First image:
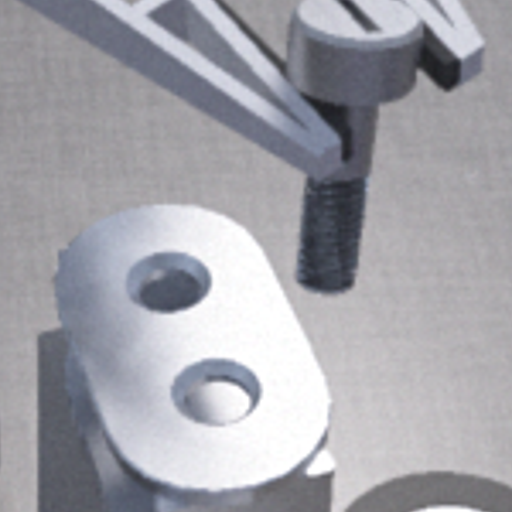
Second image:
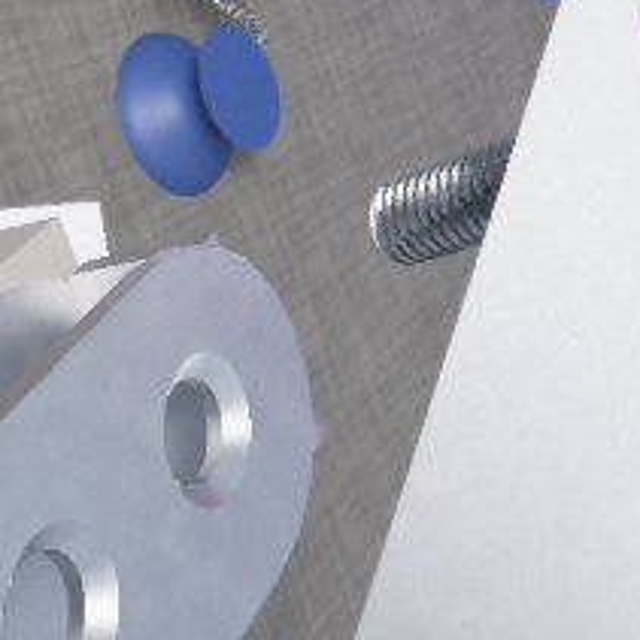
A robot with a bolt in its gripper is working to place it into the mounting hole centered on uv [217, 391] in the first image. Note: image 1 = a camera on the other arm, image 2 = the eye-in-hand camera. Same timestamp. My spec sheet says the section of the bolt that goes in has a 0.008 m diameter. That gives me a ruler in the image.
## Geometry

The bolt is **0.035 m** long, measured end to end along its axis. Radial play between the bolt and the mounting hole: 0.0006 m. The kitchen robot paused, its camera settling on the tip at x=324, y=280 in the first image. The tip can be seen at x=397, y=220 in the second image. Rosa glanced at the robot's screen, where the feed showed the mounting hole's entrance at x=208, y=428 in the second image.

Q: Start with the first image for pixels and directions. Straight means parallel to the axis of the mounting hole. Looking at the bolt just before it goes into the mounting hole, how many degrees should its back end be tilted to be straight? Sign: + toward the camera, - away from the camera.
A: +13°
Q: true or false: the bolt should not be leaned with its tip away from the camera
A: false
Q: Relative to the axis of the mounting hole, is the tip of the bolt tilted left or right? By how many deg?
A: Left, 4 deg
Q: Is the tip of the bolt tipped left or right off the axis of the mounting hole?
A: Left
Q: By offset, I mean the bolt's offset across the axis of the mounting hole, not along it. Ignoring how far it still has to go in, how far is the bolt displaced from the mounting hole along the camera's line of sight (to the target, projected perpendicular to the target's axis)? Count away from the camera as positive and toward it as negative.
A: -0.7 mm
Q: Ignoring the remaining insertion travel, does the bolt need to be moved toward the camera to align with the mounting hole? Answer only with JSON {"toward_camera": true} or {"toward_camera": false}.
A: {"toward_camera": false}
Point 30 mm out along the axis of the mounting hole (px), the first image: x=213, y=228
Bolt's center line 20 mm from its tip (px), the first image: x=342, y=134
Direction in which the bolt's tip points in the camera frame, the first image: [-0.05, 0.76, 0.65]
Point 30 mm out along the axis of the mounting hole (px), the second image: x=512, y=374
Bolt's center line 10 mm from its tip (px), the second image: x=484, y=194
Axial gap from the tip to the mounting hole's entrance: 21.9 mm
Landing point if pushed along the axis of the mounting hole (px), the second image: x=187, y=266
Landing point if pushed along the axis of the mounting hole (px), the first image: x=318, y=396
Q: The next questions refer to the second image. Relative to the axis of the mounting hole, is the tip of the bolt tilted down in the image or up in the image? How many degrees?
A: Down, 3 deg
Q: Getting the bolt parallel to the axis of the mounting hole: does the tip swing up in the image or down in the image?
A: Up
